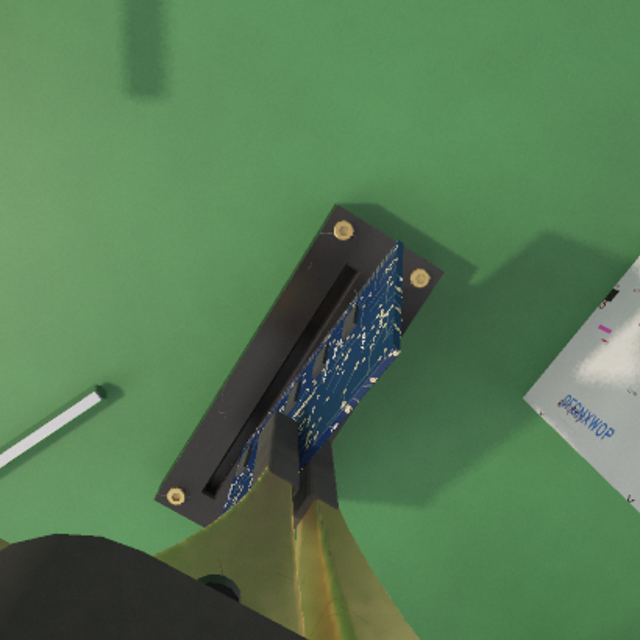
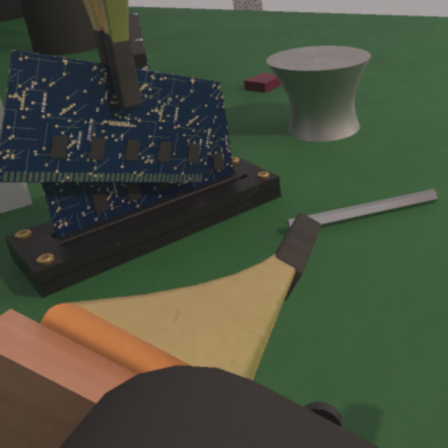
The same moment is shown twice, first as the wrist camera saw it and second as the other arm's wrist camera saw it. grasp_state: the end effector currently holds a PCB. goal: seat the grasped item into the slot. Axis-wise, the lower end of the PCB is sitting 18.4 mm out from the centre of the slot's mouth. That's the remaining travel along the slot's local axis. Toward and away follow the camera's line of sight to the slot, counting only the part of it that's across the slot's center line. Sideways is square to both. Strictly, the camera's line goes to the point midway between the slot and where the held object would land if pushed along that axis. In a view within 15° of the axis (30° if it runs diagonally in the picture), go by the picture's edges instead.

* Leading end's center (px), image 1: (315, 354)
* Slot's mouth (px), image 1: (279, 384)
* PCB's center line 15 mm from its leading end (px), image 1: (307, 387)
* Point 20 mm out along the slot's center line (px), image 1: (277, 408)
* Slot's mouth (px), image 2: (163, 205)
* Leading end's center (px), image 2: (112, 181)
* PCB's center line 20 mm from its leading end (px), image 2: (119, 135)
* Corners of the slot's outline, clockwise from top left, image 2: (59, 242), (242, 174), (247, 176), (62, 245)
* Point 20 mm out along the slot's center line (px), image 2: (155, 165)
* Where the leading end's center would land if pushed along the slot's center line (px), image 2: (121, 220)
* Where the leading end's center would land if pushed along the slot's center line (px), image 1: (313, 338)

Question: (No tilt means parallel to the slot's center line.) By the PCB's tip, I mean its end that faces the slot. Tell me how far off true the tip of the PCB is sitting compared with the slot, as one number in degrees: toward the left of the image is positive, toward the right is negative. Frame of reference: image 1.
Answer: -9.0°

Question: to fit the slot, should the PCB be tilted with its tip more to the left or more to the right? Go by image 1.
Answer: left

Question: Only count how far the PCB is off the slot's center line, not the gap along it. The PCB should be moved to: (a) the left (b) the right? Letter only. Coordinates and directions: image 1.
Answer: a

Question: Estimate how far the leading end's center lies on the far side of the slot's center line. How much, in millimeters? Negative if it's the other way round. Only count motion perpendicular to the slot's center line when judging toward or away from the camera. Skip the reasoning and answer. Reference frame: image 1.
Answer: -14.8

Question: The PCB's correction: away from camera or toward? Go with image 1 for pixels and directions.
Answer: Away from the camera.

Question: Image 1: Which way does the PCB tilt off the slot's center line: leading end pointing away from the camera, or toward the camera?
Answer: Toward

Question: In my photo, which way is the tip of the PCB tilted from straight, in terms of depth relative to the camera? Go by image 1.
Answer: Toward the camera

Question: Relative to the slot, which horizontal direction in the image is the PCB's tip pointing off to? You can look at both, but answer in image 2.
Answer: Left

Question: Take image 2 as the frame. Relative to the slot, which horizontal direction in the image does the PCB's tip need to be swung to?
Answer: Right
